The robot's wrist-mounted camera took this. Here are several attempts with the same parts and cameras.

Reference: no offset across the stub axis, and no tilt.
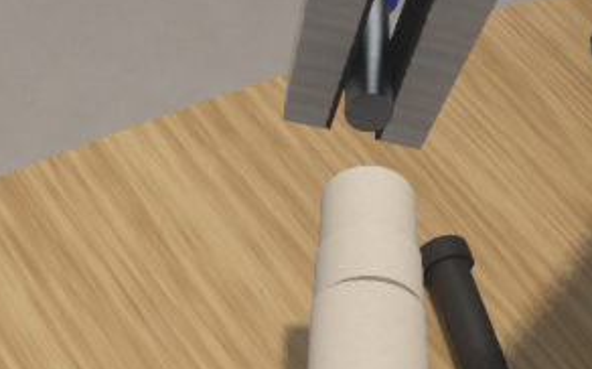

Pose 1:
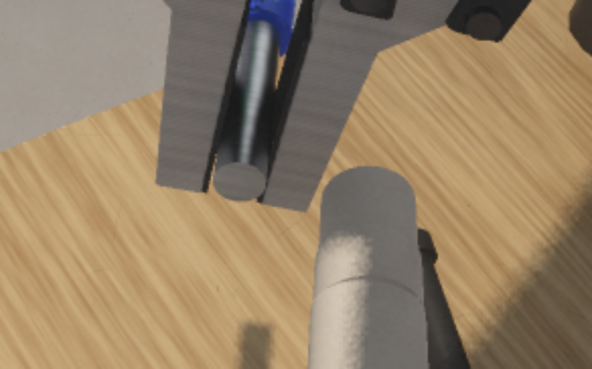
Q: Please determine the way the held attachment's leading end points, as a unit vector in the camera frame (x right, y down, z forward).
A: [0.00, -0.77, 0.64]

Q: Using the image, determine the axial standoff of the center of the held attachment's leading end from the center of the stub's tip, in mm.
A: 2.7 mm

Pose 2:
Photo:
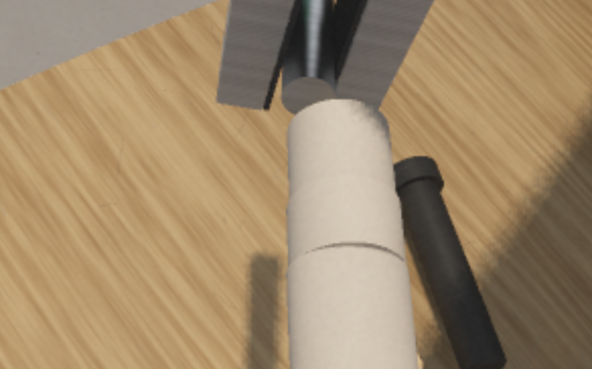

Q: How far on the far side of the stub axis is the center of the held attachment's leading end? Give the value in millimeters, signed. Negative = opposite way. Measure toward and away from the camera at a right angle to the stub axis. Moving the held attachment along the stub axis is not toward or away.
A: -4.2

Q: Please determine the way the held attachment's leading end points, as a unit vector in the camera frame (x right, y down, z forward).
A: [-0.07, -0.90, 0.43]

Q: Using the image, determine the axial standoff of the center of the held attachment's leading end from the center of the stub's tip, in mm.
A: 11.5 mm

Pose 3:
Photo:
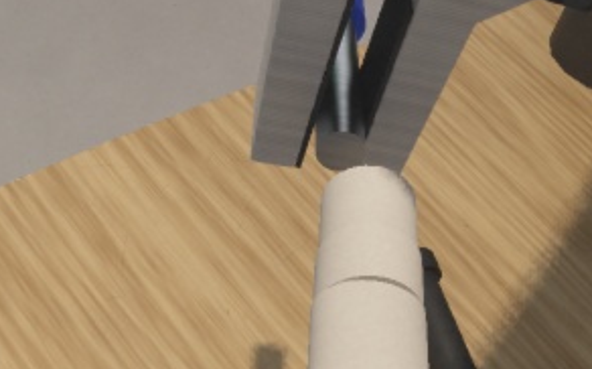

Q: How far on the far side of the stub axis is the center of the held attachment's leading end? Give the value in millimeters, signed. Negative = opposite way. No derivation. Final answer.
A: -0.1

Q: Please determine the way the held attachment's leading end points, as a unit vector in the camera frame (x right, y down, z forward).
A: [0.00, -0.77, 0.64]

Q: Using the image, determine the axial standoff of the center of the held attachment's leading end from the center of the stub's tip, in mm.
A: 11.9 mm

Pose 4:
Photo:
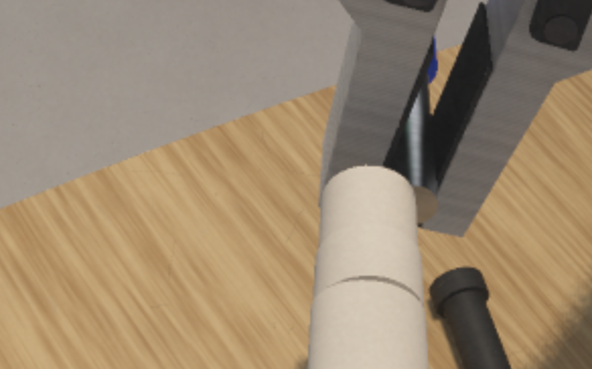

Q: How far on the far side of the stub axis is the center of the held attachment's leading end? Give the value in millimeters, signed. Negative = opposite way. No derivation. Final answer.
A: -4.6

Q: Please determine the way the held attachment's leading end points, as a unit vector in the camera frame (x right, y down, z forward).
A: [0.00, -0.77, 0.64]

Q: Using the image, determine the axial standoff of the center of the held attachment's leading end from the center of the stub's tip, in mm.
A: 4.2 mm

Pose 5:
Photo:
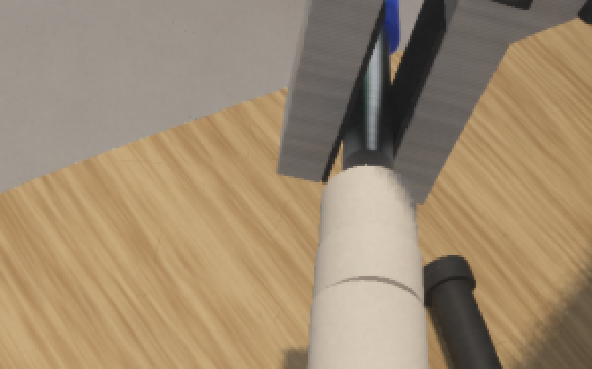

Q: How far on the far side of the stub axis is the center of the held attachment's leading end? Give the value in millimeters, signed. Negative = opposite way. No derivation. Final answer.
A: 0.1

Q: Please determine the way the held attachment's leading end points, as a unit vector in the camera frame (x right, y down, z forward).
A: [0.00, -0.77, 0.64]

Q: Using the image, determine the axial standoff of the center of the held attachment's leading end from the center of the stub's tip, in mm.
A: 7.0 mm

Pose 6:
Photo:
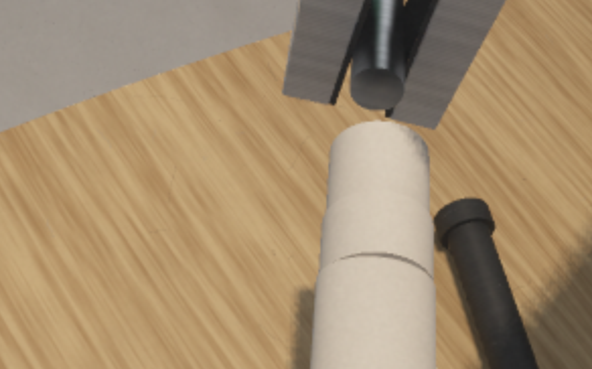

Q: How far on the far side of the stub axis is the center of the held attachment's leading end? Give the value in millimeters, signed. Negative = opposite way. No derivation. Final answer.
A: 3.5

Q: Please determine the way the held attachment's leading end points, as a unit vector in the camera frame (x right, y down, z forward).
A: [0.03, -0.86, 0.51]

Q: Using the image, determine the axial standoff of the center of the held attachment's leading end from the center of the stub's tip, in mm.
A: 9.7 mm

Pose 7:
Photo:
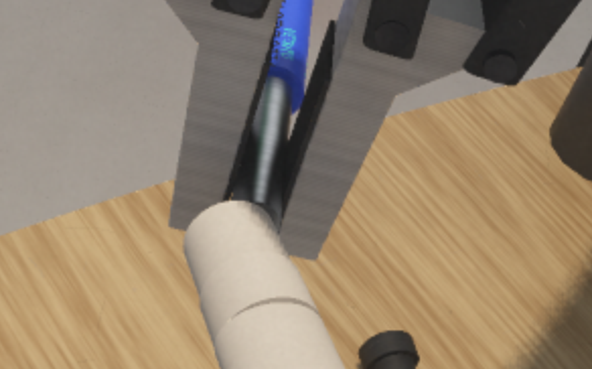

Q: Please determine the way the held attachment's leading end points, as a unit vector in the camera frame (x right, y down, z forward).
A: [-0.34, -0.68, 0.65]

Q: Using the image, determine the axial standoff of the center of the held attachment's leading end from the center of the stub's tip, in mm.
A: 4.0 mm
